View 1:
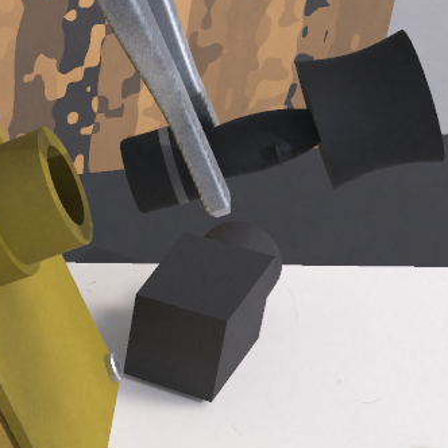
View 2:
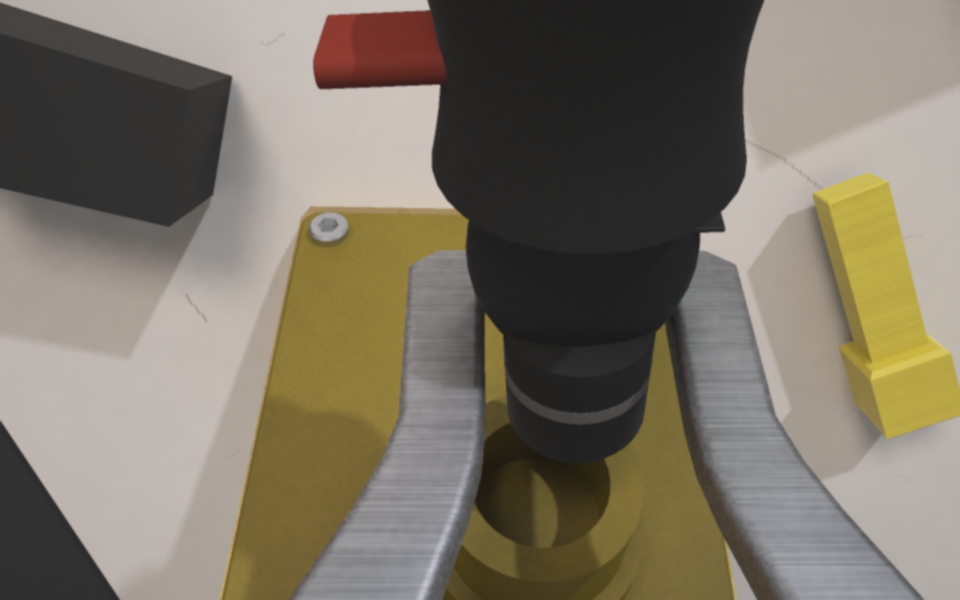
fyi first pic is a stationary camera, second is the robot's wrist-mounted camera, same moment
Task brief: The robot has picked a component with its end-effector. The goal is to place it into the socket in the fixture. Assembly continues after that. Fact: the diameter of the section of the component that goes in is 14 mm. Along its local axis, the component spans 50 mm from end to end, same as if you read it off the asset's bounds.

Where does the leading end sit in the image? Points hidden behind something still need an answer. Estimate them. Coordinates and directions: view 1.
(131, 177)
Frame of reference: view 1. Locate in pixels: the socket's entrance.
(65, 185)
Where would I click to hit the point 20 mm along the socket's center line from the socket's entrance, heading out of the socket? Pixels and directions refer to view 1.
(167, 146)
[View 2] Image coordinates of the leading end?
(575, 408)
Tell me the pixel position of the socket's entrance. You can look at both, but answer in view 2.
(540, 479)
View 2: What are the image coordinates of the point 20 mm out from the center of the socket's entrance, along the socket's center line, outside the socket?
(553, 386)
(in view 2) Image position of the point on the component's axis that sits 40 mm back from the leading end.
(589, 56)
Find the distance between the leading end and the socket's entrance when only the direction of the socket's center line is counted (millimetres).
12.4 mm
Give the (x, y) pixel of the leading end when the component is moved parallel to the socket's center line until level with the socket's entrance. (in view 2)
(564, 462)
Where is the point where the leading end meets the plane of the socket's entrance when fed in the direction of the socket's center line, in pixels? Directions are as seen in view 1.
(68, 200)
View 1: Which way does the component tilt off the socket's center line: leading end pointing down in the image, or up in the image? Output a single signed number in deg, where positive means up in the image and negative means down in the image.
5
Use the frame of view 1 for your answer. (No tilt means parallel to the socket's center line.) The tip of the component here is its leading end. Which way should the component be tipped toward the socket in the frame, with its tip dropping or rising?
dropping
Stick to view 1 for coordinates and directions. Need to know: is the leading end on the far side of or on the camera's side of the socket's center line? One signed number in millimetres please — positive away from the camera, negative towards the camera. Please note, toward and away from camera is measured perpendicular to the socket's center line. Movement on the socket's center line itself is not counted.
-2.2
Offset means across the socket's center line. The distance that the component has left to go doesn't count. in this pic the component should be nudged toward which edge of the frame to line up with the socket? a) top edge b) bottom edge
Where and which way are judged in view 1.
a
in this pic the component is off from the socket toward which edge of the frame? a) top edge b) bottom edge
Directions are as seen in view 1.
b
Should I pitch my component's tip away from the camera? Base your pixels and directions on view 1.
Yes.
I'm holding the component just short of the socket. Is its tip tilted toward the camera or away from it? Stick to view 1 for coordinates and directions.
Toward the camera.
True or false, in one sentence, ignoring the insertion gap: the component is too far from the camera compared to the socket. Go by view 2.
True, it is too far from the camera.
